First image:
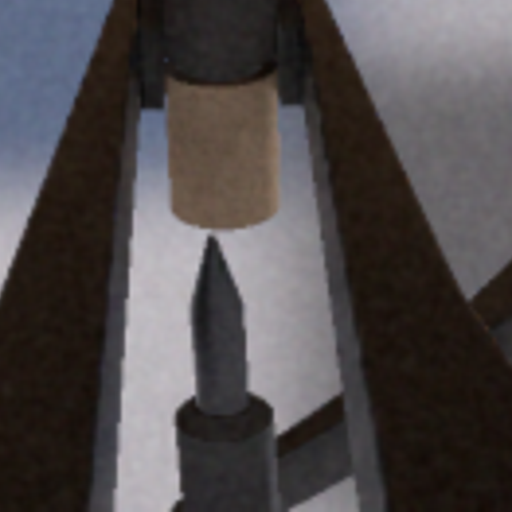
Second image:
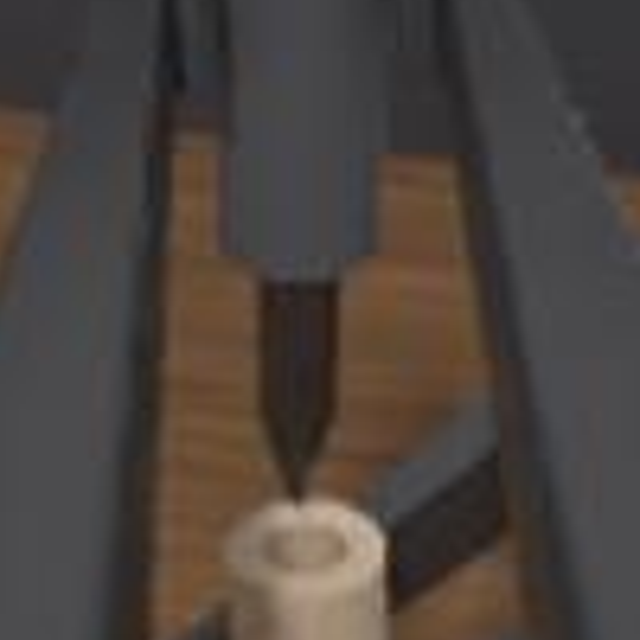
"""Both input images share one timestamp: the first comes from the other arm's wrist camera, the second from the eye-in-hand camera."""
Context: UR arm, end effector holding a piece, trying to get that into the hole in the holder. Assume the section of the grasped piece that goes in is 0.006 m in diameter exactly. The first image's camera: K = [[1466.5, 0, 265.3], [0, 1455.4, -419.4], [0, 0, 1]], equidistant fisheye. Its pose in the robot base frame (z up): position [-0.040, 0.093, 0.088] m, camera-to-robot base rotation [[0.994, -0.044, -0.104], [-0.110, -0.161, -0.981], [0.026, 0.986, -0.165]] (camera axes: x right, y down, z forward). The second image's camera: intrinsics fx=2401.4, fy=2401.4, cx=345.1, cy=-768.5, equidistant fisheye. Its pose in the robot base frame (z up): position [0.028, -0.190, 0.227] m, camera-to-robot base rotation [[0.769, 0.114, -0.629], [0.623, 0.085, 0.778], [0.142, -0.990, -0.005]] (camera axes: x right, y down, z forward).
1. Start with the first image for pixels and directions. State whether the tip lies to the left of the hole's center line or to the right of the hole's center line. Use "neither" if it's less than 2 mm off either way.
neither
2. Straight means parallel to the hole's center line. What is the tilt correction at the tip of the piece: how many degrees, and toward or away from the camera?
2° toward the camera
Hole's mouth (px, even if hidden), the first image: [225, 205]
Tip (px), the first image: [211, 235]
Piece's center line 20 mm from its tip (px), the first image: [222, 386]
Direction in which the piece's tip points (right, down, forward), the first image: [-0.04, -1.00, -0.03]
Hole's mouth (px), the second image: [306, 549]
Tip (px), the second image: [295, 502]
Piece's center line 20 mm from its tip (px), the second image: [298, 286]
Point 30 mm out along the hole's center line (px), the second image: [295, 221]
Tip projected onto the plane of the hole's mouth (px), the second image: [297, 537]
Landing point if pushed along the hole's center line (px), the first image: [210, 207]
